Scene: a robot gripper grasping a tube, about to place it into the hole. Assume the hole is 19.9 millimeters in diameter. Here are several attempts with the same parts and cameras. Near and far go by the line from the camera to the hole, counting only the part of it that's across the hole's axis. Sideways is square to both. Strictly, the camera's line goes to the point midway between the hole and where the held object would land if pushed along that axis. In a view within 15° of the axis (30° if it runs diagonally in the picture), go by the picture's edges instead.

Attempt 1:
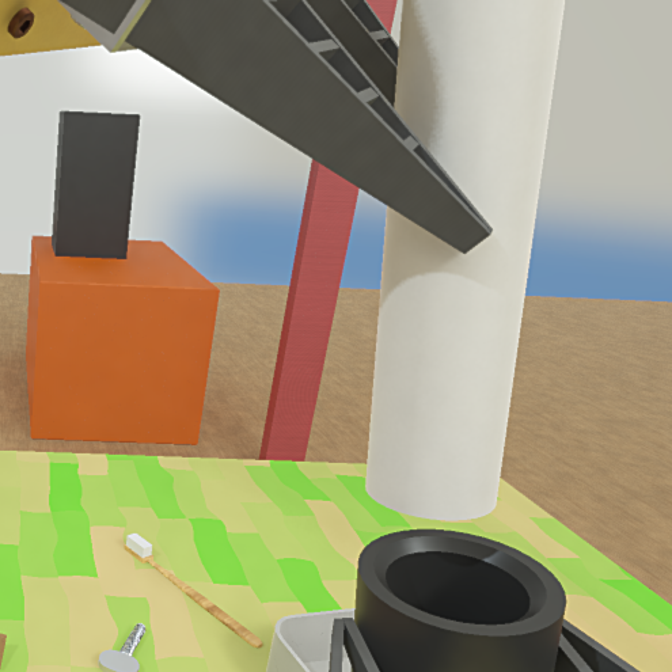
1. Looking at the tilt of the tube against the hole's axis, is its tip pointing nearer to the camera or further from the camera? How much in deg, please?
3 degrees nearer
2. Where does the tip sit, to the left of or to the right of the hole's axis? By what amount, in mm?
5.2 mm left
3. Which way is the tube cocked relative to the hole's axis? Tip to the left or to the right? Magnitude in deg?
0 degrees
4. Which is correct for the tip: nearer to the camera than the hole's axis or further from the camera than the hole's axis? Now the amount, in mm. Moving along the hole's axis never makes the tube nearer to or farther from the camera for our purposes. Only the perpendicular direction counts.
12.2 mm further

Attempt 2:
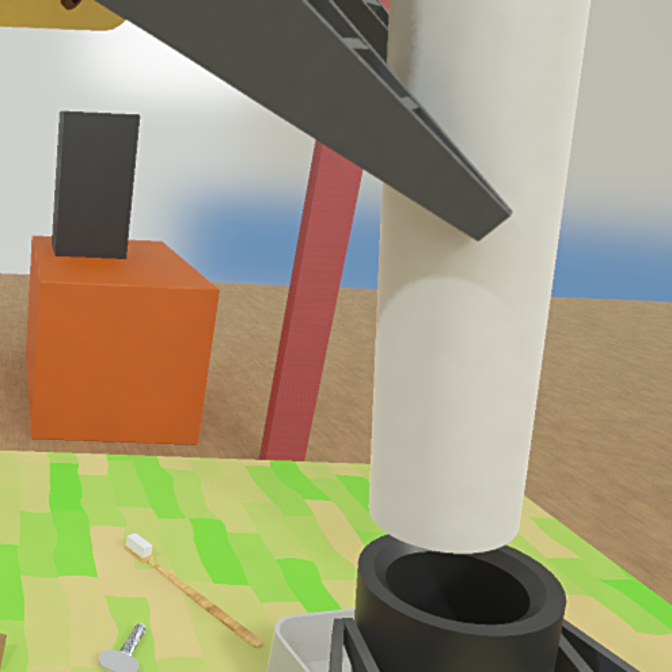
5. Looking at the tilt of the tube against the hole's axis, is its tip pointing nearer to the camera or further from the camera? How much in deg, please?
3 degrees further
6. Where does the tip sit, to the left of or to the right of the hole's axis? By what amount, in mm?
2.9 mm left
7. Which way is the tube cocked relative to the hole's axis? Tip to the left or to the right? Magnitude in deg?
1 degree right
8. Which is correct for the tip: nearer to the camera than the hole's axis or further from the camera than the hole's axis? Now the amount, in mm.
4.0 mm nearer

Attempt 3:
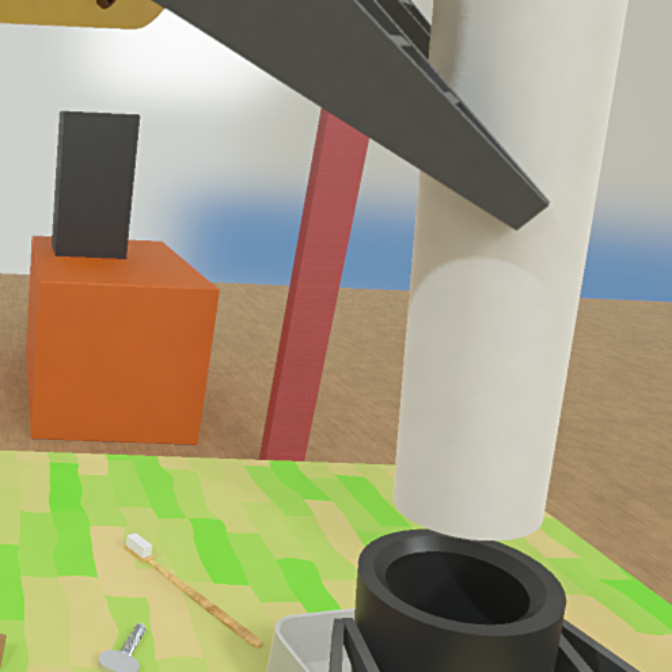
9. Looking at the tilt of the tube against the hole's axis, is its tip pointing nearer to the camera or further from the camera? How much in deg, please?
0 degrees
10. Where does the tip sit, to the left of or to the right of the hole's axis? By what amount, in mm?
0.0 mm
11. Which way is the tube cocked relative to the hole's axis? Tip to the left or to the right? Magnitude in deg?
0 degrees
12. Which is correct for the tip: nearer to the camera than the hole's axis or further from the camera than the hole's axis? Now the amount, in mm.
0.0 mm

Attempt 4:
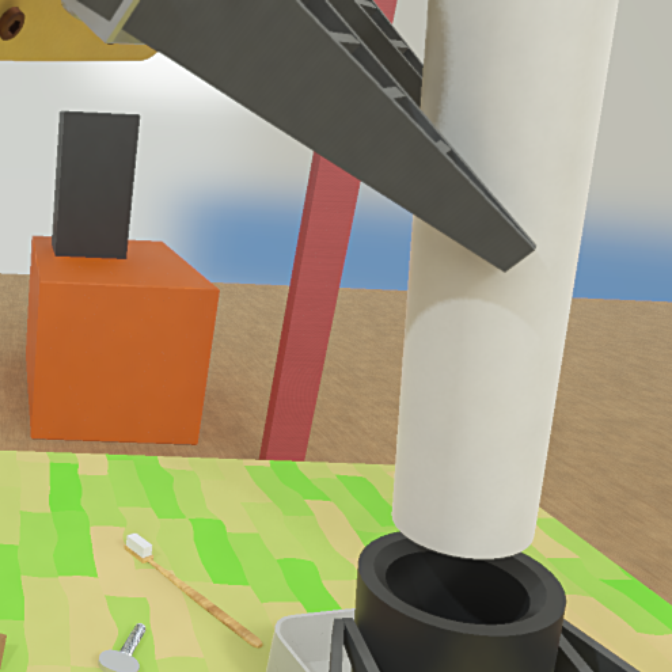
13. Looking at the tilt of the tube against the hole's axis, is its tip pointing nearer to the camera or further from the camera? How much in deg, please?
2 degrees further
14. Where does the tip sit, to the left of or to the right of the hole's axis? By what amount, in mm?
0.3 mm left
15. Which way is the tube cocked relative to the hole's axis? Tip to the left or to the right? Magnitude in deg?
0 degrees
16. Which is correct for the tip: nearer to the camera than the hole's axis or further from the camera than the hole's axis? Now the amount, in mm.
4.8 mm further
